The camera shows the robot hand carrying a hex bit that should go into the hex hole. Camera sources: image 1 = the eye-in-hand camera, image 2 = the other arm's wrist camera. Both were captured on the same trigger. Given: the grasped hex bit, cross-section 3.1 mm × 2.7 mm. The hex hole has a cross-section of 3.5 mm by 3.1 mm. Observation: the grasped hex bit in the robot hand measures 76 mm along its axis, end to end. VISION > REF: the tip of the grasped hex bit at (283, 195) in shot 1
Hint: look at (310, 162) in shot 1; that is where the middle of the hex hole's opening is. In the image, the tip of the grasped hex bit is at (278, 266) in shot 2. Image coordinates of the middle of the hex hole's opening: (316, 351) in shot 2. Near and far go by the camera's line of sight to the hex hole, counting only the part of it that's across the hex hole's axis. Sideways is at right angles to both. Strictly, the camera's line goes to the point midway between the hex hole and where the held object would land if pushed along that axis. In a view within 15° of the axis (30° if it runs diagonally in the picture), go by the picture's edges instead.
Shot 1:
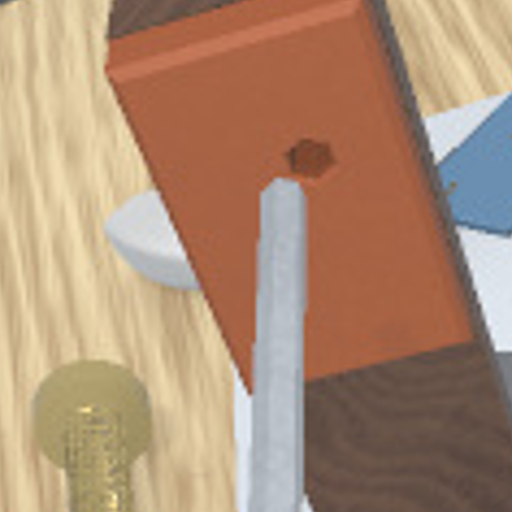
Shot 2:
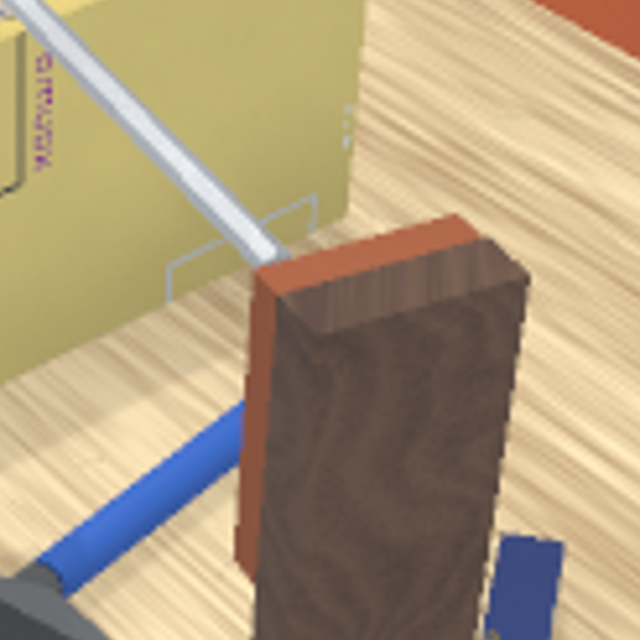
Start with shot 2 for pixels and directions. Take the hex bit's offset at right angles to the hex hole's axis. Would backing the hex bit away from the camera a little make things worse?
No

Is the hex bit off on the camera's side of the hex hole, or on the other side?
the camera's side

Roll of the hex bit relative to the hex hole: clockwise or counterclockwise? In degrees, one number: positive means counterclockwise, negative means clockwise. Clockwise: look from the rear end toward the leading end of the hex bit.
-1

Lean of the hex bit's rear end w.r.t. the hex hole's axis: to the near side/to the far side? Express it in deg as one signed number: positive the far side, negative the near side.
0

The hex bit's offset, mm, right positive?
2.6 mm

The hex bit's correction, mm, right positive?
-2.6 mm
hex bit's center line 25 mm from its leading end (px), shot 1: (277, 433)
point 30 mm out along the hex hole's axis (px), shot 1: (308, 430)
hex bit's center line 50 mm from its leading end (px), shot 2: (30, 10)
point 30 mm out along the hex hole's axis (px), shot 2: (152, 177)
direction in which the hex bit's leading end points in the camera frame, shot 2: [0.37, 0.57, -0.73]
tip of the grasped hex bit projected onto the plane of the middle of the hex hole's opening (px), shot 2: (328, 318)
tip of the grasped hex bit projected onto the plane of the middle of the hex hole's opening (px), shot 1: (285, 129)
